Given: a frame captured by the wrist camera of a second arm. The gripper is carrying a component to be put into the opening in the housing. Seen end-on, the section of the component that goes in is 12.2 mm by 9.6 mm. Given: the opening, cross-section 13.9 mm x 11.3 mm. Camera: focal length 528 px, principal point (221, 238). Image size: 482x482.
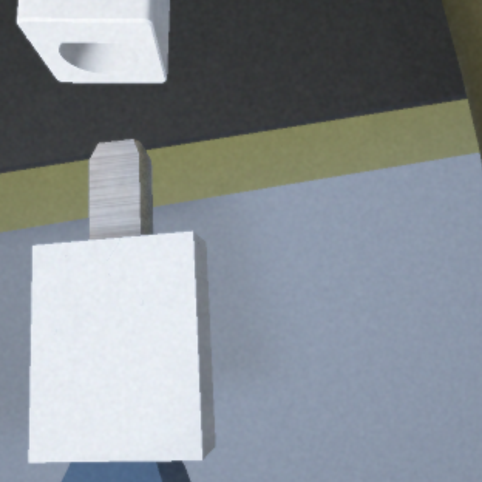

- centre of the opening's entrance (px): (99, 55)
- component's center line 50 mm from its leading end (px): (124, 406)
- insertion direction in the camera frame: [0.02, -0.99, 0.16]
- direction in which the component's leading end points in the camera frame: [-0.05, -0.98, 0.19]
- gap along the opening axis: 12 mm
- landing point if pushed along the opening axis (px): (123, 88)
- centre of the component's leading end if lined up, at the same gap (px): (95, 119)
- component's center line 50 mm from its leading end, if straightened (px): (107, 405)
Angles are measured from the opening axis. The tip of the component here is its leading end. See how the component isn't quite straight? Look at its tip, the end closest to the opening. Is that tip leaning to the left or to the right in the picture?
Left
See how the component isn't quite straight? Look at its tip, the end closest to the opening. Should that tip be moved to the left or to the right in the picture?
Right
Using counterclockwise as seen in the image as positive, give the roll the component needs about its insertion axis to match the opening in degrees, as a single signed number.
-9.5
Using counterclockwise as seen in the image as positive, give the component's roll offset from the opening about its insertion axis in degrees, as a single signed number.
9.5
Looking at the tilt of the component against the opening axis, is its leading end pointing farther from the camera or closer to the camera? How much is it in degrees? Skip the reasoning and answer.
farther, 2.5°
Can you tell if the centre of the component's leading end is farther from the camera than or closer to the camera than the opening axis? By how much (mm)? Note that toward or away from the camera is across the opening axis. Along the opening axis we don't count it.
farther, 13 mm
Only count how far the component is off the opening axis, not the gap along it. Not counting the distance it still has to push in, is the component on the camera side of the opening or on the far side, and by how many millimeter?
On the far side, 13 mm.
